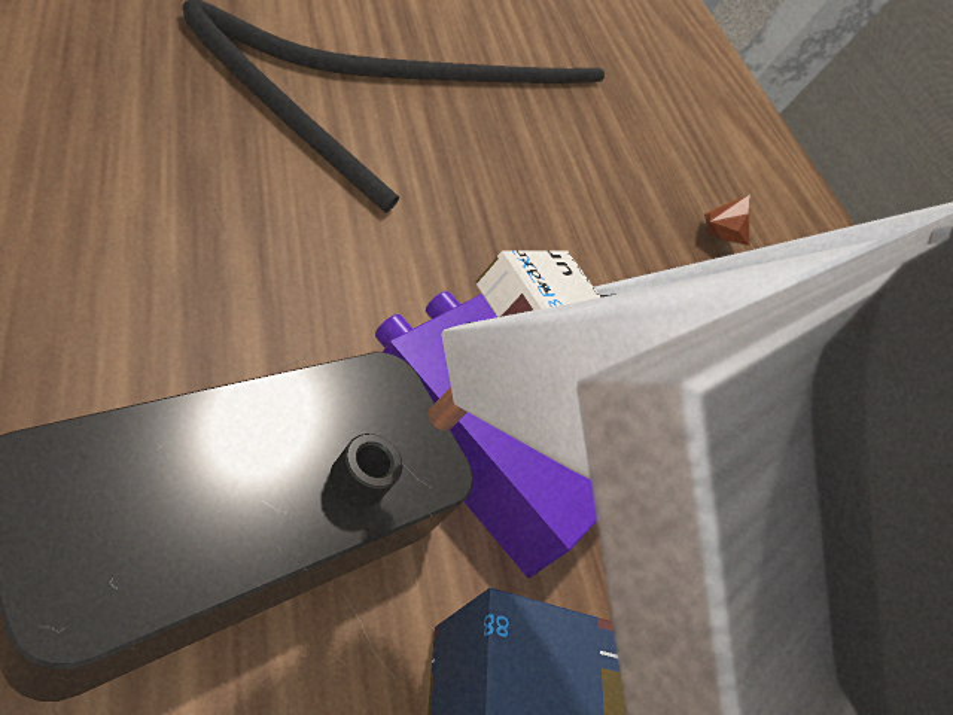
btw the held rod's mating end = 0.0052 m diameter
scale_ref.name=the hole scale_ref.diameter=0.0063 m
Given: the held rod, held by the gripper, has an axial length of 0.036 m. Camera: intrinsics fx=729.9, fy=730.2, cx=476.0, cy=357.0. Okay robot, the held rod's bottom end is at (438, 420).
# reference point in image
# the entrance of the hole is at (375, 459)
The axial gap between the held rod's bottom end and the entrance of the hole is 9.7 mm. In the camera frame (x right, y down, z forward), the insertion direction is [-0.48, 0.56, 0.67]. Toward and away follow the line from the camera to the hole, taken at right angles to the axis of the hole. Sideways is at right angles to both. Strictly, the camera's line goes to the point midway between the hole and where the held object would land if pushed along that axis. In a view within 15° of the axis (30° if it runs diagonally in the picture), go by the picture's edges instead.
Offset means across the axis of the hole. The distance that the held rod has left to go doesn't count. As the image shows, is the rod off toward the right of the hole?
Yes
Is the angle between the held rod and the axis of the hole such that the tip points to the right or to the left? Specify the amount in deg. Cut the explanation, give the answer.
left, 3°
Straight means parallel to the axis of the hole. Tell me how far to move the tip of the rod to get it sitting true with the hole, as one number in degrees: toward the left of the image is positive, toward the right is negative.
-3°
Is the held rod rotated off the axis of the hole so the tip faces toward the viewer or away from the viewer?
toward
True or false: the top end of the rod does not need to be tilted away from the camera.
True
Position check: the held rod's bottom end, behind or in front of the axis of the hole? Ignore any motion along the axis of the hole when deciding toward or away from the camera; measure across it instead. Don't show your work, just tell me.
behind
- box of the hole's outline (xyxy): [358, 444, 391, 475]
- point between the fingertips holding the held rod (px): (510, 345)
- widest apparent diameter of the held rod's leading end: 21 px
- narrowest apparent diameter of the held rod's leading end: 14 px
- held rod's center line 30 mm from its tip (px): (542, 314)
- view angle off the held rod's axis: 49°
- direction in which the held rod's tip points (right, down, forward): [-0.56, 0.59, 0.58]
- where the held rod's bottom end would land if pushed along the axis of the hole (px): (415, 446)
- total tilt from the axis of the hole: 7°
